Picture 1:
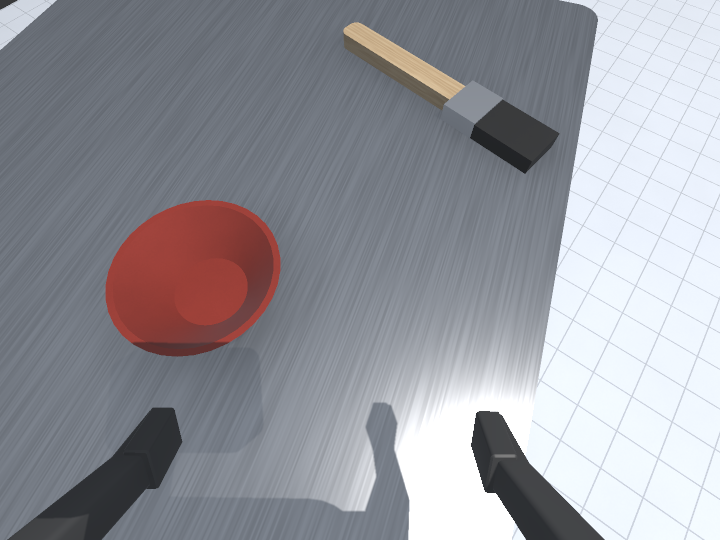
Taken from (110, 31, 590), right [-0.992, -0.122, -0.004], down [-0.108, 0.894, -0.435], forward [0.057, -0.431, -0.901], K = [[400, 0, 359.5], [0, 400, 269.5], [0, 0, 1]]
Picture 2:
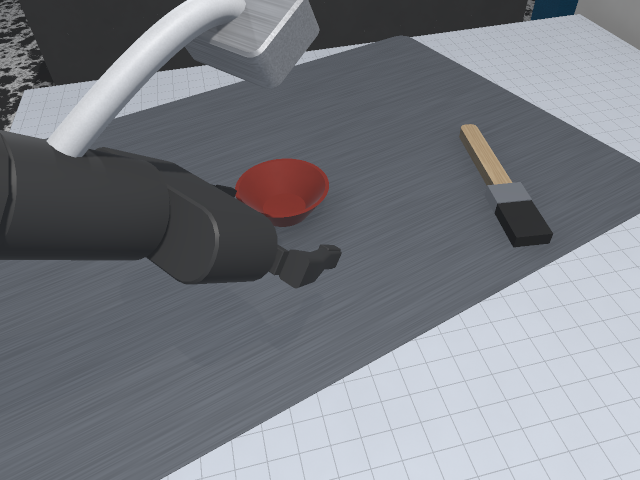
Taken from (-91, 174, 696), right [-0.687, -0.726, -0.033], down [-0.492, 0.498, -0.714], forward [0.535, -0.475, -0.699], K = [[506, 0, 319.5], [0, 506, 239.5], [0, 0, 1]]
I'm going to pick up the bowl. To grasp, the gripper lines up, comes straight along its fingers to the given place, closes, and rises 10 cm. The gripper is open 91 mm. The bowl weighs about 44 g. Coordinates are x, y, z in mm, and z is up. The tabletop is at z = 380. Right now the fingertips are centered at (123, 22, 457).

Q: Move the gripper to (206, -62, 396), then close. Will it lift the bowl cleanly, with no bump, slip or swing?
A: Yes.
